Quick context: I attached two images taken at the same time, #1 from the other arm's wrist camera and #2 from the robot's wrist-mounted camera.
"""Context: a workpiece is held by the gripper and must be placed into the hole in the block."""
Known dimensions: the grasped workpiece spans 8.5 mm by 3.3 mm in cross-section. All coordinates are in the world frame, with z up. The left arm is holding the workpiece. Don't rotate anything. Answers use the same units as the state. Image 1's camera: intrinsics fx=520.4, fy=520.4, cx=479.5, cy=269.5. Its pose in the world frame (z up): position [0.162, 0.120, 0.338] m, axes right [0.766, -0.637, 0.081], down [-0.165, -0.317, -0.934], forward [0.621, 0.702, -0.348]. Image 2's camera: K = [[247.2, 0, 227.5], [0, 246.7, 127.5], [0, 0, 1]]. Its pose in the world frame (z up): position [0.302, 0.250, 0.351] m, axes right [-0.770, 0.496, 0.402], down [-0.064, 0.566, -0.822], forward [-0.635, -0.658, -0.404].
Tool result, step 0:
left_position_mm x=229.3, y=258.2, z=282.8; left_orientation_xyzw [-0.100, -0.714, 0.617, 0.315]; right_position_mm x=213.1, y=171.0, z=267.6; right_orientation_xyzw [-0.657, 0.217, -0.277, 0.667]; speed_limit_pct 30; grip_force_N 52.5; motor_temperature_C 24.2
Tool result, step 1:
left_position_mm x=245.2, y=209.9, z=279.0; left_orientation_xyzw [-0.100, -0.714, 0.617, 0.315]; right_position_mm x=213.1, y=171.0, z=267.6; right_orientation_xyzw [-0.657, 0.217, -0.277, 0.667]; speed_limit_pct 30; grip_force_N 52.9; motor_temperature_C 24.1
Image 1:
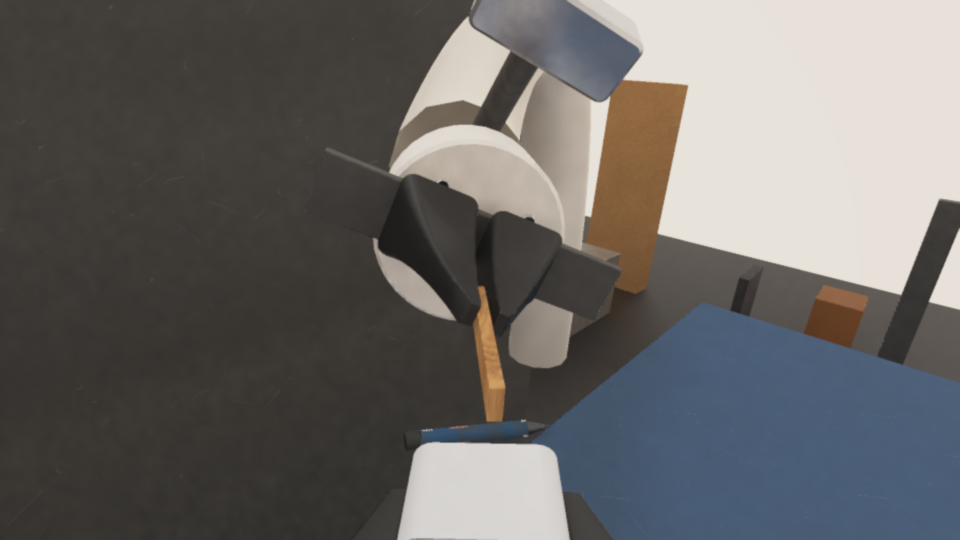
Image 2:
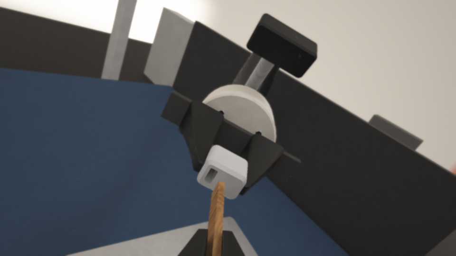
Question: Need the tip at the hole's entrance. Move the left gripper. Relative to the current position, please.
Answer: x=-5.1, y=-13.5, z=-5.1
